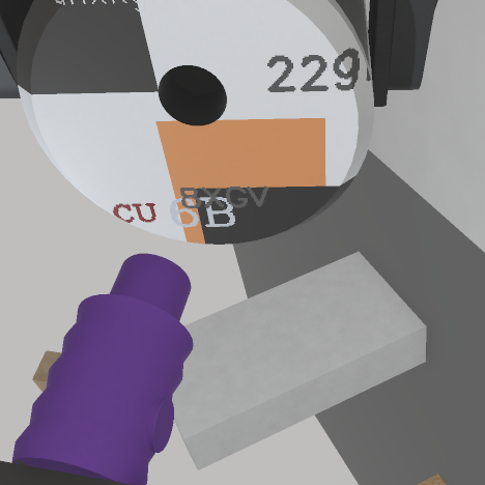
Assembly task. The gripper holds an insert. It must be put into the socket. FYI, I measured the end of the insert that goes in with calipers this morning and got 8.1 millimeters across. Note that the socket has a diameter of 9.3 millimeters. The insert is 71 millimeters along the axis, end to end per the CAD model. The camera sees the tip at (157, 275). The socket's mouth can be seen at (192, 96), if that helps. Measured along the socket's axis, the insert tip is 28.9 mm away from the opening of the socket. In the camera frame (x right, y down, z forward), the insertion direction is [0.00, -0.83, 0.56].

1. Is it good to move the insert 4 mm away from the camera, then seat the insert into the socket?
No. That move goes the wrong way. Swing the insert's back end 9 deg right and 6 deg towards the camera, pivoting on its tip. Move the insert 4 mm towards the camera. Then push it straight in.
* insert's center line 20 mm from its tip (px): (95, 431)
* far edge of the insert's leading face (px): (155, 293)
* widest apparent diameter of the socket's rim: 71 px
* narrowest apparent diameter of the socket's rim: 58 px
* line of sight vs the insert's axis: 57 deg
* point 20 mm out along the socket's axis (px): (175, 198)
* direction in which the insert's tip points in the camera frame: [0.19, -0.84, 0.51]
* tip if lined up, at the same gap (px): (165, 254)
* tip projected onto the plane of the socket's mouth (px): (185, 119)
